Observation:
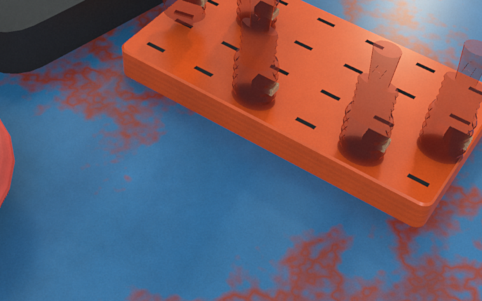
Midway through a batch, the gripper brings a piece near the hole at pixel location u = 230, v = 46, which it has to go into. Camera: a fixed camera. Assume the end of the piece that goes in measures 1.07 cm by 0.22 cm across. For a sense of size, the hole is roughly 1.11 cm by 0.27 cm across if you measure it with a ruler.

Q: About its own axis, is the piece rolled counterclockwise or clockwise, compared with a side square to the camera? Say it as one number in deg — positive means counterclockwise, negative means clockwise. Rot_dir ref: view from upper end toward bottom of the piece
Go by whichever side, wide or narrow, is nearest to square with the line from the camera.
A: -21
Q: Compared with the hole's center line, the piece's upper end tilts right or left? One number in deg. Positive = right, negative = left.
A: +1
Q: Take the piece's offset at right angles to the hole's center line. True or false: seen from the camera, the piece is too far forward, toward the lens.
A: False
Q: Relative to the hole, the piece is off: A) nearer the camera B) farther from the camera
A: B
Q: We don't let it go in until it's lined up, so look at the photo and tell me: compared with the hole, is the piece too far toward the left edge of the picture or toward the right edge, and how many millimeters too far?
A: Toward the left edge, 25.8 mm
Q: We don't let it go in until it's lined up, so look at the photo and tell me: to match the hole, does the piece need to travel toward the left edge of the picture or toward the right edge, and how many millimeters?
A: Toward the right edge, 25.8 mm
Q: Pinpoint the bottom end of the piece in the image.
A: (183, 23)
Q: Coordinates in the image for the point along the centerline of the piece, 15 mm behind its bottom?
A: (184, 1)
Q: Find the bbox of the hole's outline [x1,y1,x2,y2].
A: [220, 40, 240, 51]
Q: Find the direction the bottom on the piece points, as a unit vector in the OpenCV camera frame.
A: [-0.10, 0.61, 0.79]
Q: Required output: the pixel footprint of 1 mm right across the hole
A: 1.9
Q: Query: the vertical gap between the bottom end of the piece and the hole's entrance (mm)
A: 1.0 mm
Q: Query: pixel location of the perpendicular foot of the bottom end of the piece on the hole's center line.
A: (230, 44)
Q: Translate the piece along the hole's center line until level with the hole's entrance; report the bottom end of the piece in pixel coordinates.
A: (183, 24)
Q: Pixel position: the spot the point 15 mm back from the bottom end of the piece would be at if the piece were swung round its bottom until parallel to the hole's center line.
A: (183, 0)
